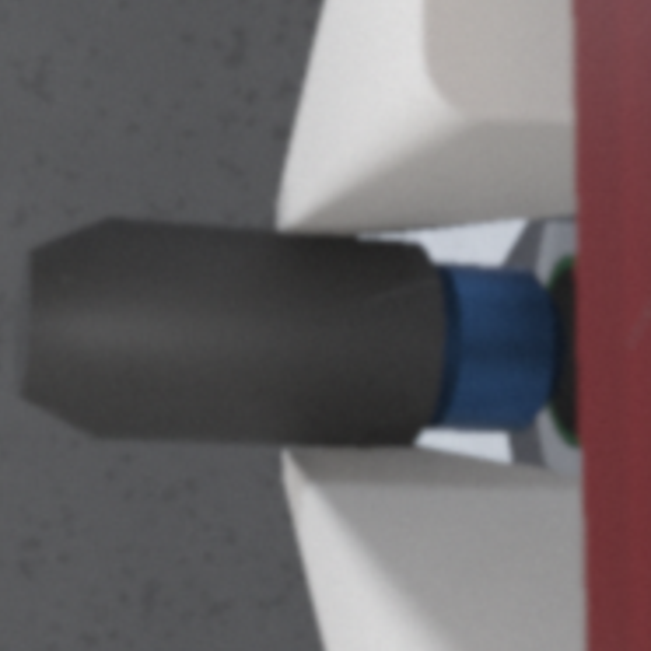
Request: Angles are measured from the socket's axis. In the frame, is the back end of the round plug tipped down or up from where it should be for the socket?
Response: up

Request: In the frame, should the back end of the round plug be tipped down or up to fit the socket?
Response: down

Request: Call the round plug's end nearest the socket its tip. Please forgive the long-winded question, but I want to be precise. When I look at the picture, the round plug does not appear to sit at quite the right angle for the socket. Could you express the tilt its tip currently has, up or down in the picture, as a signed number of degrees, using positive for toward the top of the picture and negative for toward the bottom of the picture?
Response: -5°

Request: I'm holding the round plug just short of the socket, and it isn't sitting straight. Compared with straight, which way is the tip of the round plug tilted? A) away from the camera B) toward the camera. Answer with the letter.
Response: A
